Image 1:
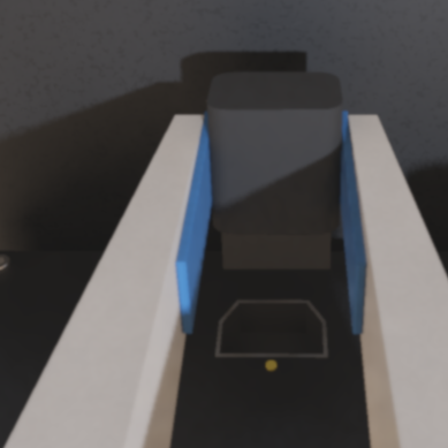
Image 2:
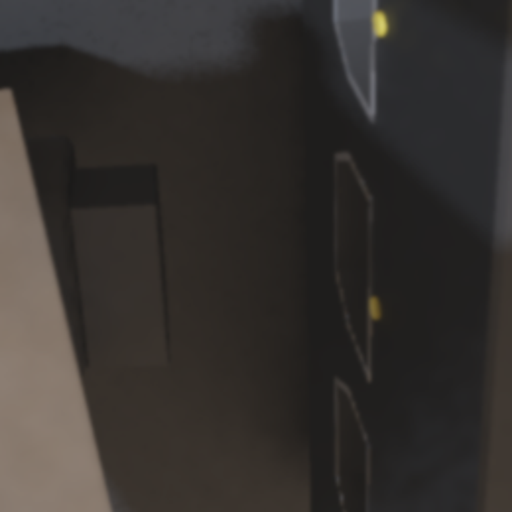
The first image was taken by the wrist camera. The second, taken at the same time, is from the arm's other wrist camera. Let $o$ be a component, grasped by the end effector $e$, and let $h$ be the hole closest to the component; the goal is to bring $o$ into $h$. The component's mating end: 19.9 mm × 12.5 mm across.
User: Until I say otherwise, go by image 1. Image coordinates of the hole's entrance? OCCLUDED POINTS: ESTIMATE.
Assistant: (272, 327)
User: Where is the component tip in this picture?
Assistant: (277, 249)
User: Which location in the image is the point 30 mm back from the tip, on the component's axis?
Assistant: (275, 110)
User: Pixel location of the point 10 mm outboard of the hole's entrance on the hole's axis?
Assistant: (271, 291)
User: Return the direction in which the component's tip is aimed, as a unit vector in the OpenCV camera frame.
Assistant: [0.01, 0.93, 0.37]
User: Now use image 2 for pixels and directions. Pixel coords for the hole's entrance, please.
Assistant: (352, 251)
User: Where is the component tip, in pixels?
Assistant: (162, 251)
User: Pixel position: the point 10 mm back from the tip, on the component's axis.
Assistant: (67, 255)
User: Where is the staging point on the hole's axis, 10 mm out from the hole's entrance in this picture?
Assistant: (254, 261)
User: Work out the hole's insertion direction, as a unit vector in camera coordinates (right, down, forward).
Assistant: [0.99, -0.11, -0.07]
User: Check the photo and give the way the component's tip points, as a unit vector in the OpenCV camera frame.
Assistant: [0.99, -0.07, -0.15]
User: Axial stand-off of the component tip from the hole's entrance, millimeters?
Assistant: 19.2 mm
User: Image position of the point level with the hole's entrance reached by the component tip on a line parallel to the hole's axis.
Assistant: (348, 232)
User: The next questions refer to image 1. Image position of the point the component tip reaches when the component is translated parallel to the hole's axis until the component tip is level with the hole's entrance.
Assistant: (278, 320)
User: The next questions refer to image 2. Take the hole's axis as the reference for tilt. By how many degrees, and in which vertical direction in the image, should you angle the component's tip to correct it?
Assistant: 3° up
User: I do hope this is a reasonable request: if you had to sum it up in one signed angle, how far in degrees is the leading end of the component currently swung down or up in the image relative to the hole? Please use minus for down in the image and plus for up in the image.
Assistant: -3°
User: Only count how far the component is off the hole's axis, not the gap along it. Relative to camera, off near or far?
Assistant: Far
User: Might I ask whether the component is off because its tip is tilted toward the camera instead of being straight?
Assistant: Yes
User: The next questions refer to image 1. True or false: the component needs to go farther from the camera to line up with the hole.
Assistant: False
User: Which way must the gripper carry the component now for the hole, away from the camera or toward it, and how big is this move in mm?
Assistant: Toward the camera, 1.7 mm.
